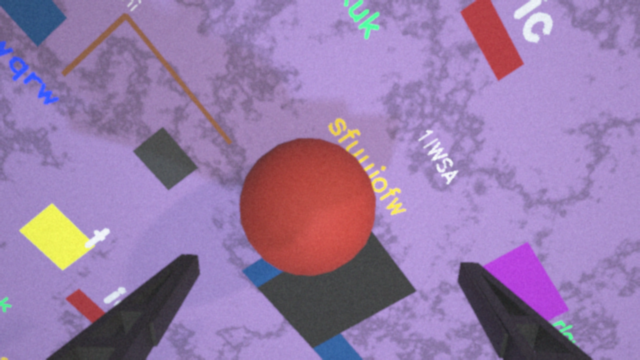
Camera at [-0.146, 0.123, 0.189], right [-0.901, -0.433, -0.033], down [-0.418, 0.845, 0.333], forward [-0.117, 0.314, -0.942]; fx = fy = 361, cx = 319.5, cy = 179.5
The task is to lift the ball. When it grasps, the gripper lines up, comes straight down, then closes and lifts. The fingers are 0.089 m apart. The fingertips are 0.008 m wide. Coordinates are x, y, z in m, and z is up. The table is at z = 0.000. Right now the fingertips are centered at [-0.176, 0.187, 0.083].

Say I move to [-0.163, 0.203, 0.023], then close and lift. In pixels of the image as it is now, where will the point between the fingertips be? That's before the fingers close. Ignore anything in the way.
[293, 216]

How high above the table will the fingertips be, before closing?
0.023 m

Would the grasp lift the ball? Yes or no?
Yes
